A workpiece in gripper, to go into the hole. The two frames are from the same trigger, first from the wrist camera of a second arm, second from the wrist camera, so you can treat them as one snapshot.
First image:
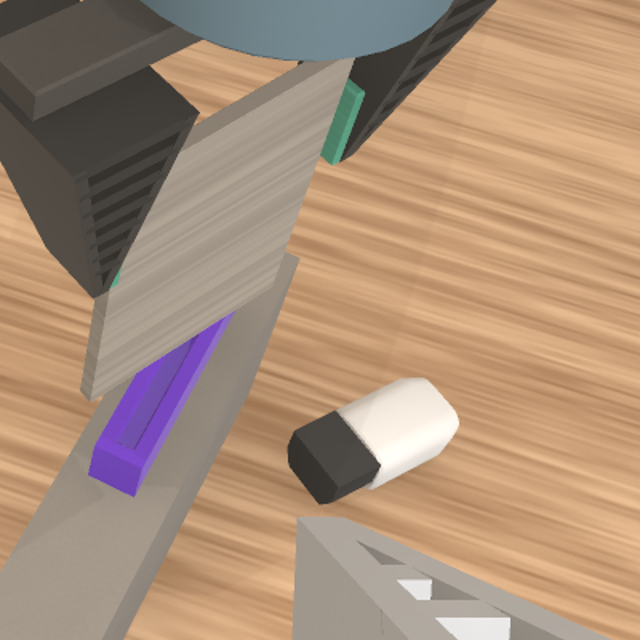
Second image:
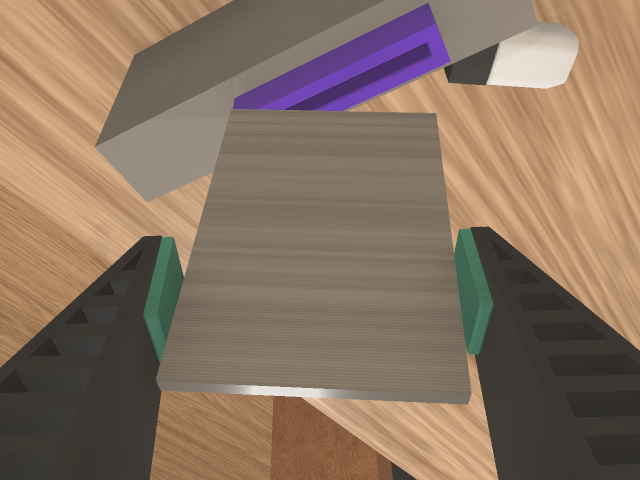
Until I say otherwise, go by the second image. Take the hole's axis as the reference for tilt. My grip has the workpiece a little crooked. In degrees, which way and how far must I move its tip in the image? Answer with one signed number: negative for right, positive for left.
5°

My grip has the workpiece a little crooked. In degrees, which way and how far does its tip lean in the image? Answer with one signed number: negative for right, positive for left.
-5°

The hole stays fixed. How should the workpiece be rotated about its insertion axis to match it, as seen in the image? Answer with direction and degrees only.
counterclockwise 26 degrees

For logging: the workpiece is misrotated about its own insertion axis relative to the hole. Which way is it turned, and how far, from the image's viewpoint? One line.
clockwise 26 degrees

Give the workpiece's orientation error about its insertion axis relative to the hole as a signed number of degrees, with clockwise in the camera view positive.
26°

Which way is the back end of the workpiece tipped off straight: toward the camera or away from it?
The back end is tipped away from the camera.

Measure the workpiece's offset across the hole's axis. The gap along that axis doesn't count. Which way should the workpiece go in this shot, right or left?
It should go right.

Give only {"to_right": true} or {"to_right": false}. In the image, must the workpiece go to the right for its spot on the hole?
{"to_right": true}

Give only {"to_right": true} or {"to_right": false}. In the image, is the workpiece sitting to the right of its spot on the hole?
{"to_right": false}

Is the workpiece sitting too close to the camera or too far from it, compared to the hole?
Too far

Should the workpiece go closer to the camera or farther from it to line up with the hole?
Closer

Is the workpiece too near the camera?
No
